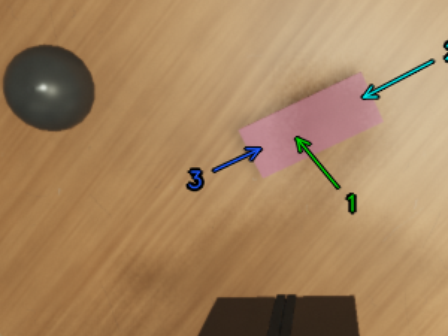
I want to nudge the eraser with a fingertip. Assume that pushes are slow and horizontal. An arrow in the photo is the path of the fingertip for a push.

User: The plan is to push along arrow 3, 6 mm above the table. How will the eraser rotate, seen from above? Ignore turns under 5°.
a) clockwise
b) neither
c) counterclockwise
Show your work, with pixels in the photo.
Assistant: The push goes from (214, 170) to (259, 149).
In the photo, it goes mostly right.
The center of mass is at (311, 124).
The push's line passes through the center of mass.
Pushing right, through the center of mass, slides it with almost no turn.
Answer: b
